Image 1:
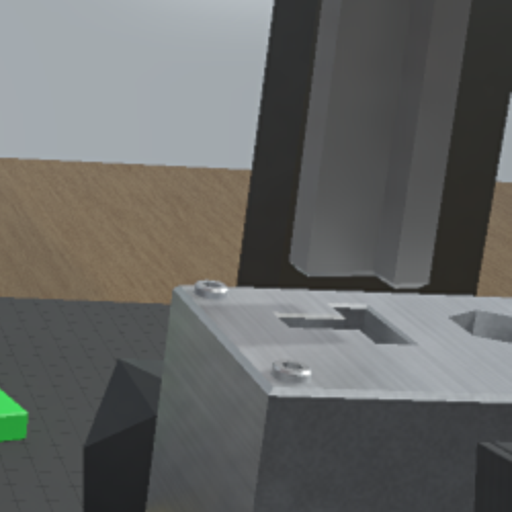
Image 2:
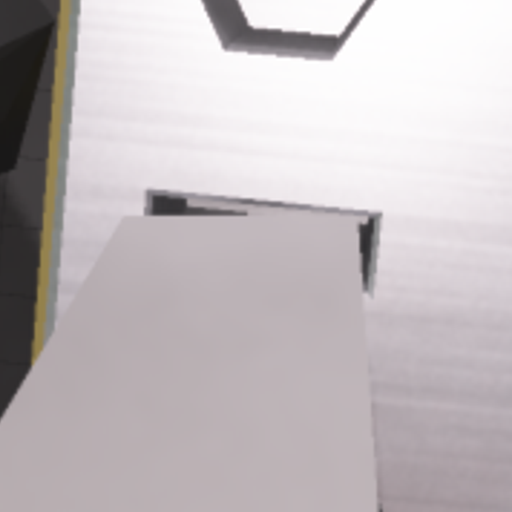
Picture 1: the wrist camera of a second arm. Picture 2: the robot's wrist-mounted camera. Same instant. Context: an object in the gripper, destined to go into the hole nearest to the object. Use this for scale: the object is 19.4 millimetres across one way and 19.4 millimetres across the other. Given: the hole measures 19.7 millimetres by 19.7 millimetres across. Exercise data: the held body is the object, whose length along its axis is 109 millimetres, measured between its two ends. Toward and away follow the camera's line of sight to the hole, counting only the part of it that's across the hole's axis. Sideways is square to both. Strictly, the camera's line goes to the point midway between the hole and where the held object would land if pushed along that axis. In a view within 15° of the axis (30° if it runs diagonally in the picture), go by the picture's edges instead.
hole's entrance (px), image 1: (337, 322)
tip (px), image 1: (347, 272)
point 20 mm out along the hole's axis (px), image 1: (353, 214)
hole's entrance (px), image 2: (253, 316)
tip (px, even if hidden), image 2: (242, 327)
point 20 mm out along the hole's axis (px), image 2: (240, 362)
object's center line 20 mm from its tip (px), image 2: (231, 383)
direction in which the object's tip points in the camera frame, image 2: [-0.02, -0.18, 0.98]
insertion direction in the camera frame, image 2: [0.00, -0.16, 0.99]
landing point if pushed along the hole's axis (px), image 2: (248, 307)
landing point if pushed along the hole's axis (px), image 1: (339, 321)
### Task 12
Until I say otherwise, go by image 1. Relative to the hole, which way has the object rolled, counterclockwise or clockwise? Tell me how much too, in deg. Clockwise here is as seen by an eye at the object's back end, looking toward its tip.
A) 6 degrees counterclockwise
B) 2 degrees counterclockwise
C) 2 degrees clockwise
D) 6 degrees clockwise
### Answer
A
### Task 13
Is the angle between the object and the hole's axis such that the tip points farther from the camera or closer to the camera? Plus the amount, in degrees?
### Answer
1 degree farther
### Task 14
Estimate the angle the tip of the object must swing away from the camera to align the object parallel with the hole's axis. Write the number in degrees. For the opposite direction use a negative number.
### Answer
-1
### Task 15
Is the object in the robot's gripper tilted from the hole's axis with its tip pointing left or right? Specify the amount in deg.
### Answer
1 degree right
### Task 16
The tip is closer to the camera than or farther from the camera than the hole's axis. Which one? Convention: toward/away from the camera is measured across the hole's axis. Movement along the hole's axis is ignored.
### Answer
farther
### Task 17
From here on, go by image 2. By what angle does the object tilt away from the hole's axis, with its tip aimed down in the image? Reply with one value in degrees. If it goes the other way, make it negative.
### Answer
-1
